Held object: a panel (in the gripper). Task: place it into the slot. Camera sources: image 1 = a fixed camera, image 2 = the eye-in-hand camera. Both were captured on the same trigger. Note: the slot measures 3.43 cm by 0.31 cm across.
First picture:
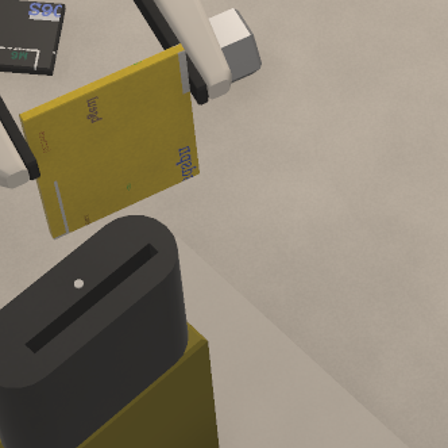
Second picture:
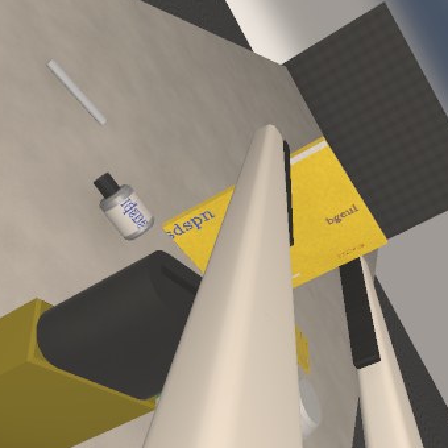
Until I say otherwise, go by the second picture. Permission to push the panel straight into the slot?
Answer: Not yet. Turn the panel 16° counterclockwise, as seen from its back end. Shift the panel 5.3 mm toward the bottom of the picture and 16.2 mm to the far side. Then push it straight in.
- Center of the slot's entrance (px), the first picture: (92, 297)
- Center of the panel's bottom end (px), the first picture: (125, 203)
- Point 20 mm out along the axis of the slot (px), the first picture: (82, 248)
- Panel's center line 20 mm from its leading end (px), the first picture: (115, 150)
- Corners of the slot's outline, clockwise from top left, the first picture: (24, 344), (149, 242), (158, 252), (34, 353)
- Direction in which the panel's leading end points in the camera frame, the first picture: [0.02, 0.46, 0.89]
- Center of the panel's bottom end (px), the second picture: (202, 270)
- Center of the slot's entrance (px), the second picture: (200, 294)
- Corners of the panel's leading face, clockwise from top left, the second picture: (163, 223), (239, 308), (238, 313), (161, 228)
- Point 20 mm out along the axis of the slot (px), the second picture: (258, 265)
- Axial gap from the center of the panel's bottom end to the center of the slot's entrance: 11.9 mm
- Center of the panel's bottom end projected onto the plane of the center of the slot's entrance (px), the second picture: (165, 290)
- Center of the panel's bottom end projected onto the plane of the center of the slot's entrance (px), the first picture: (130, 233)
